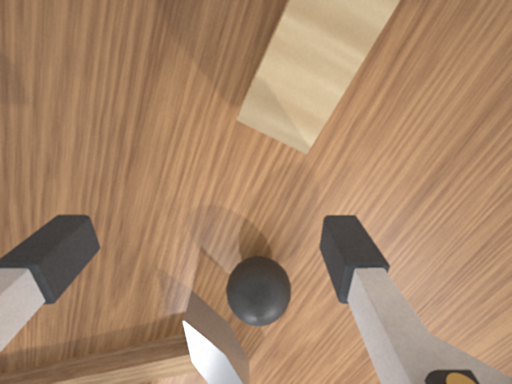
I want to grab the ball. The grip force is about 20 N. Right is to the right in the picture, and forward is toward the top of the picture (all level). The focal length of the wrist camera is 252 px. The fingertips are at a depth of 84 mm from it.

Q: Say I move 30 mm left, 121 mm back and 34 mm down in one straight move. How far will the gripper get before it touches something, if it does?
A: About 43 mm

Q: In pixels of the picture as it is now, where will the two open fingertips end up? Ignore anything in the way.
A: [131, 350] and [243, 350]

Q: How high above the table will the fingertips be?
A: 4 mm

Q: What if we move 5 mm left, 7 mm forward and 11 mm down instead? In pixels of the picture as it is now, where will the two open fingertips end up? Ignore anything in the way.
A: [95, 198] and [302, 199]

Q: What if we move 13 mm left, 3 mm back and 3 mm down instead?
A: [65, 234] and [280, 234]

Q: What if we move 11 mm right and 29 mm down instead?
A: [158, 193] and [330, 193]
